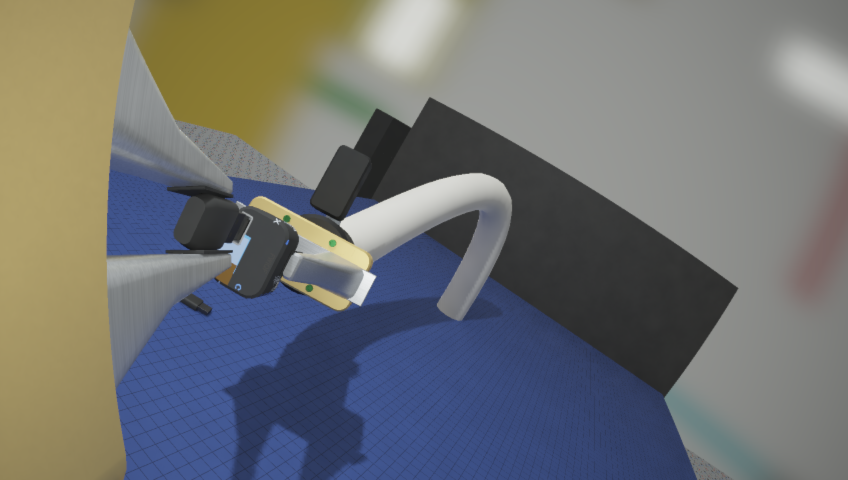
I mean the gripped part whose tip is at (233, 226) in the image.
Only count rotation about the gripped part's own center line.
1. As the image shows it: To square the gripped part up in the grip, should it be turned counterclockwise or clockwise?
Counterclockwise
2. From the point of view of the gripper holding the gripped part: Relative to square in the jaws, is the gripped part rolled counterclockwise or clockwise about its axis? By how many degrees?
Clockwise, 28°
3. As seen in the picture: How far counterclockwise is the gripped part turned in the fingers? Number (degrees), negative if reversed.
-28
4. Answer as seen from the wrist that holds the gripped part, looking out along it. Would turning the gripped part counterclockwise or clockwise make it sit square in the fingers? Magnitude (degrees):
Counterclockwise, 28°
